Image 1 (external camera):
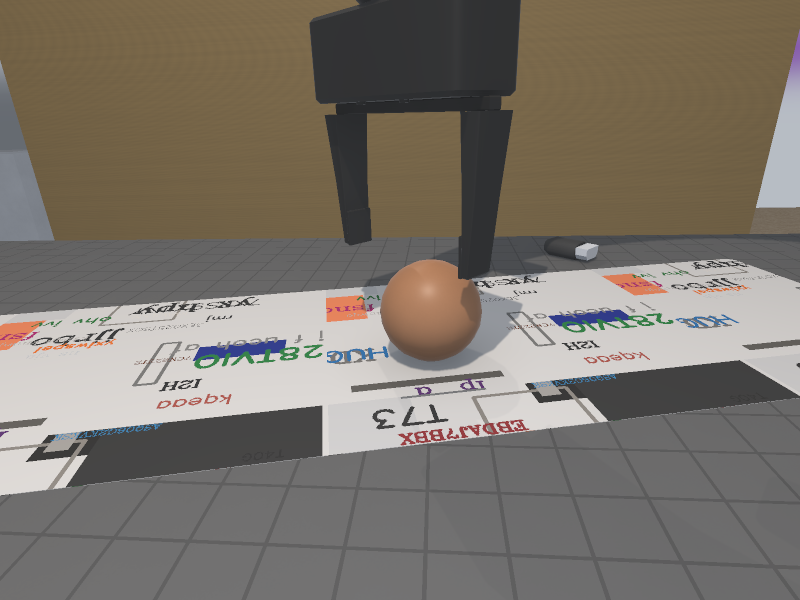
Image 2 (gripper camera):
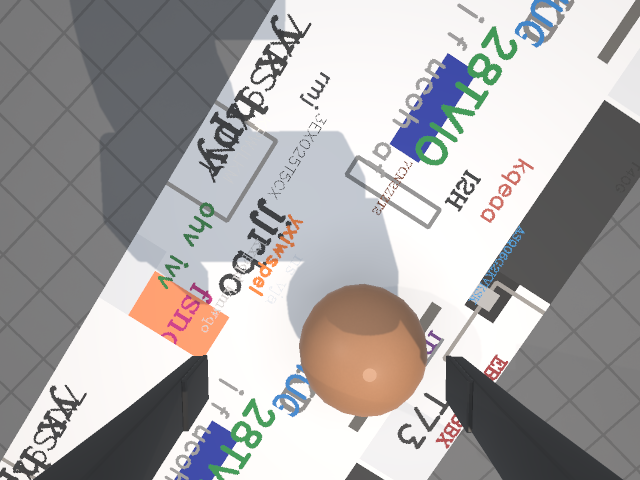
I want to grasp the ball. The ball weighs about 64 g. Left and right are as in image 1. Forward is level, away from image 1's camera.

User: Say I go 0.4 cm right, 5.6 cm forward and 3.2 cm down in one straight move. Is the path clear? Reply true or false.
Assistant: false
